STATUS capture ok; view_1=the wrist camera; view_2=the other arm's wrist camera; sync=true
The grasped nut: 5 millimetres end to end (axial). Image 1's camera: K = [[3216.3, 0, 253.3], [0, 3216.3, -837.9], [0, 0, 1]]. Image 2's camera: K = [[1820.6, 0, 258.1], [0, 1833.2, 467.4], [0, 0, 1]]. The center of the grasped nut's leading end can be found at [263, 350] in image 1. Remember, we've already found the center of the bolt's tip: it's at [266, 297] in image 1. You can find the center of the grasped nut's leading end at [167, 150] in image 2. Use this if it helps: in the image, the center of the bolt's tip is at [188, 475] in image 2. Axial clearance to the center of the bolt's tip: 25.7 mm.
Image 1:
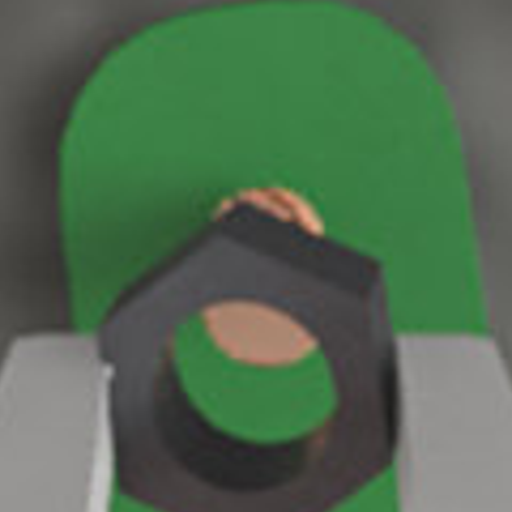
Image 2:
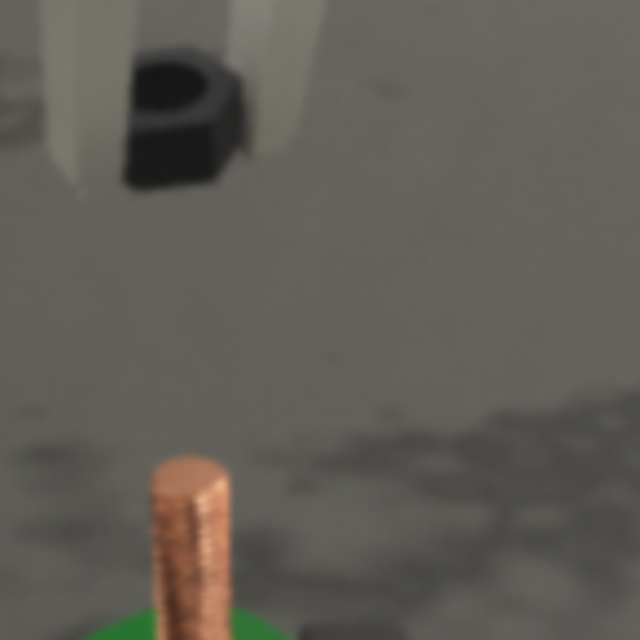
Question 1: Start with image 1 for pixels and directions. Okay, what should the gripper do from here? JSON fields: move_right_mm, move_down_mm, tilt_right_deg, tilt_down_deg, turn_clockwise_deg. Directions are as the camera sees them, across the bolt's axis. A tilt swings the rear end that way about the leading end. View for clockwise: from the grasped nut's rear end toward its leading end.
{"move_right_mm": 0.2, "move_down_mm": 1.2, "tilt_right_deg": 8, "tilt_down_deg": -10, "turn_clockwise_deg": 0}
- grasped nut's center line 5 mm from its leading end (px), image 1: [242, 397]
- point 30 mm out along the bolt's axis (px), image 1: [269, 403]
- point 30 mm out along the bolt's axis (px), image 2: [176, 95]
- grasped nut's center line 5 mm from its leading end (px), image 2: [162, 88]
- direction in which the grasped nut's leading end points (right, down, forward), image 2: [0.04, 0.72, 0.69]
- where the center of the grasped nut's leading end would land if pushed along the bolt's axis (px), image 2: [178, 469]
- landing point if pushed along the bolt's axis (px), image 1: [261, 269]
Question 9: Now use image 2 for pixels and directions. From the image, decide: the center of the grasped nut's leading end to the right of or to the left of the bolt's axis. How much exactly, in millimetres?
left, 0.7 mm
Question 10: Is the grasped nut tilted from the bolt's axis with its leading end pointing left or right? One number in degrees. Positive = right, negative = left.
+2.6
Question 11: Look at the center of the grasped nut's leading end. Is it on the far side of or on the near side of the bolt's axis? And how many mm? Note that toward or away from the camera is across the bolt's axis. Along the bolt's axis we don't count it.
far side, 0.9 mm
